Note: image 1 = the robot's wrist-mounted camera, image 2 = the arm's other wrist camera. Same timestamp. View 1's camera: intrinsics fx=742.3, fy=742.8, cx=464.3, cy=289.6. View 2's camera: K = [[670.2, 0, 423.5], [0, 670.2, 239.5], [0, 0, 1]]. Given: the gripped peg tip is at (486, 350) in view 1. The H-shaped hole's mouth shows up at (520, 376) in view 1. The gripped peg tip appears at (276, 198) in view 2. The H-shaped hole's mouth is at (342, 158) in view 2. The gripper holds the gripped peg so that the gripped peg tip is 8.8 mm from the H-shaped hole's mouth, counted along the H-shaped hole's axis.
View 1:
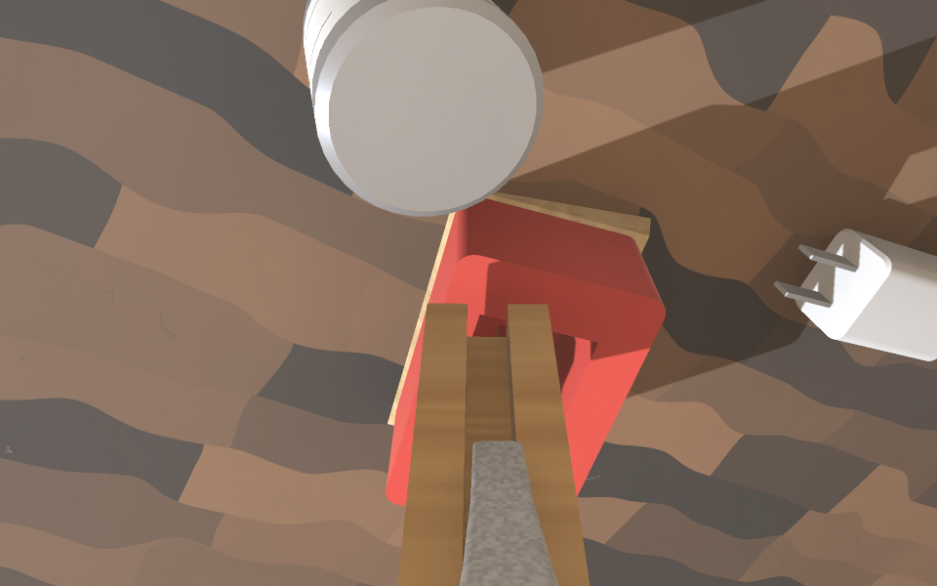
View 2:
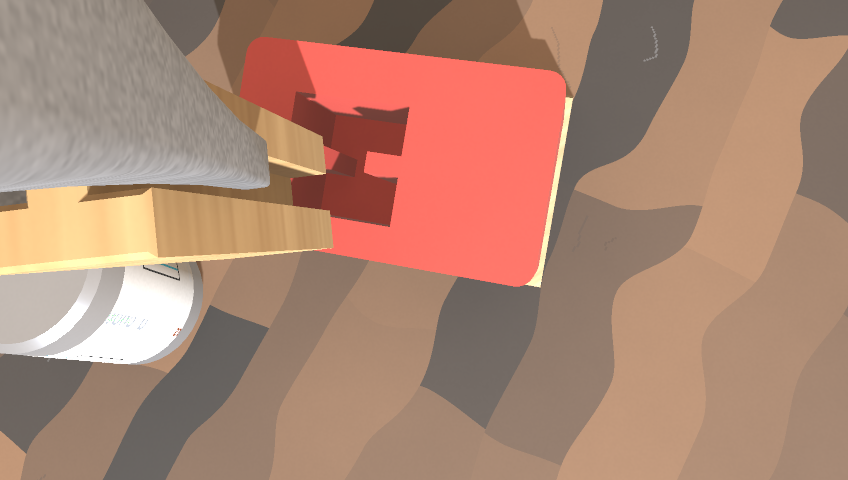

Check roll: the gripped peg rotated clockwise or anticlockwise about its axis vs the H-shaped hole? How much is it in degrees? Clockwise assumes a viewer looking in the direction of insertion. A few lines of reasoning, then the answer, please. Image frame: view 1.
Across its tip, its midline runs from (432, 349) to (540, 350)
Matched to the H-shaped hole, that would run from (433, 337) to (537, 362)
So it's rolled about 15° anticlockwise
Answer: Anticlockwise, 15°
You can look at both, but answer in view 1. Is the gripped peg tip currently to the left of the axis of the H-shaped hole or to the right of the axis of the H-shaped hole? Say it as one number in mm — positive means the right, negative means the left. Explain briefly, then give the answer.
Tip at (486, 350), H-shaped hole at (520, 376)
Gap along the axis ≈ 8.8 mm
Pushed straight in, it lands at (485, 328)
Its miss has a component of 31.7 px to the left
Scale that way ≈ 4.29 px/mm
Offset = 31.7 / 4.29 = 7.4 mm
Answer: -7.4
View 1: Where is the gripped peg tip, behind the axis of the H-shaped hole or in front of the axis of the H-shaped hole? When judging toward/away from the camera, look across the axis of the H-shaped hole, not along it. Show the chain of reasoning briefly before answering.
View 1: tip at (486, 350), H-shaped hole at (520, 376)
View 2: tip at (276, 198), H-shaped hole at (342, 158)
Let g be the gap along the axis, d the offset away from view 1's camera, and s the offset to the right in view 1
s ≈ -7.4 mm
In view 1 it looks -6.5 mm out along the axis: 0.6 g + 0.8 d + 0.03 s = -6.5
In view 2 it looks 10.6 mm out along the axis: 0.33 g - 0.79 d + 0.51 s = 10.6
Solving: g = 8.9 mm, d = -14.5 mm
Answer: In front
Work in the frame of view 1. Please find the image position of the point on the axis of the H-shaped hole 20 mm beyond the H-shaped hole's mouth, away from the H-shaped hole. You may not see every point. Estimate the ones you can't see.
(526, 433)
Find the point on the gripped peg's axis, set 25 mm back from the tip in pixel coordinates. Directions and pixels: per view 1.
(487, 428)
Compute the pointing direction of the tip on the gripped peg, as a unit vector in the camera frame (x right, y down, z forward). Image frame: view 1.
[0.01, -0.53, 0.85]
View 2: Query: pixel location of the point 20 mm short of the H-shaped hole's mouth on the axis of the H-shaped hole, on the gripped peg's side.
(312, 146)
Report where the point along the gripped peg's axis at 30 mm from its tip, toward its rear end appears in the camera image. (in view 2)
(215, 189)
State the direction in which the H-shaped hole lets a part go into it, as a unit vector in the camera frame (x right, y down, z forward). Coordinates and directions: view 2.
[0.19, 0.00, 0.98]
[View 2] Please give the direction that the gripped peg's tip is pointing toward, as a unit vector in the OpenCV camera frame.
[0.16, 0.00, 0.99]
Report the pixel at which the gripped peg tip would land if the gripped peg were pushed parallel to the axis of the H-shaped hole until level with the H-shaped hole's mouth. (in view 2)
(291, 201)
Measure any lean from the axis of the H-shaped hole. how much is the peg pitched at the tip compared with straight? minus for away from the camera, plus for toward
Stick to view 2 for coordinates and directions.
-2°
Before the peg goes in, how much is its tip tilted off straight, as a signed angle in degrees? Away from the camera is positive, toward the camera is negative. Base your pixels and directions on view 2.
+2°
